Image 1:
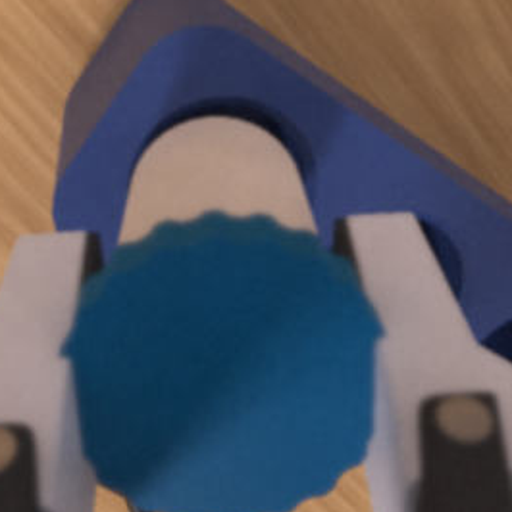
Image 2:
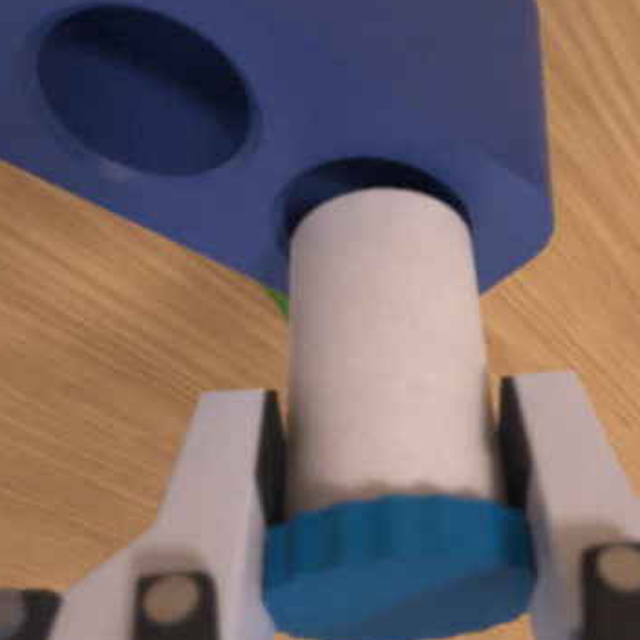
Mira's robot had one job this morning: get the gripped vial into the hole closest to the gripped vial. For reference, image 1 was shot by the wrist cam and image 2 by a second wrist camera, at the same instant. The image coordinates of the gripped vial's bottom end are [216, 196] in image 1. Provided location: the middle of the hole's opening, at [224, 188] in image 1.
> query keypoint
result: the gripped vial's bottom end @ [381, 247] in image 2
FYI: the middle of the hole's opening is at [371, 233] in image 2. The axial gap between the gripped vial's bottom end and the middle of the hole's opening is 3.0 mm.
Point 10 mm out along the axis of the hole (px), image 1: [233, 212]
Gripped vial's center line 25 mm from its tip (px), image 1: [219, 266]
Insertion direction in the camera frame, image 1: [-0.17, -0.34, 0.92]
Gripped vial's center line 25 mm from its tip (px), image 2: [389, 391]
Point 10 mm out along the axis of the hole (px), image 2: [366, 284]
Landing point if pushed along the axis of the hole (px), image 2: [382, 233]
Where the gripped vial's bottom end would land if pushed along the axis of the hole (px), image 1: [213, 190]
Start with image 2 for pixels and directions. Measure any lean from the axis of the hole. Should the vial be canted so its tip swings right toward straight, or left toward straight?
Right
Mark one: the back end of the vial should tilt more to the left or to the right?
left
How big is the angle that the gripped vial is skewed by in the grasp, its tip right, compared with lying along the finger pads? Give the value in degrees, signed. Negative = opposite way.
0
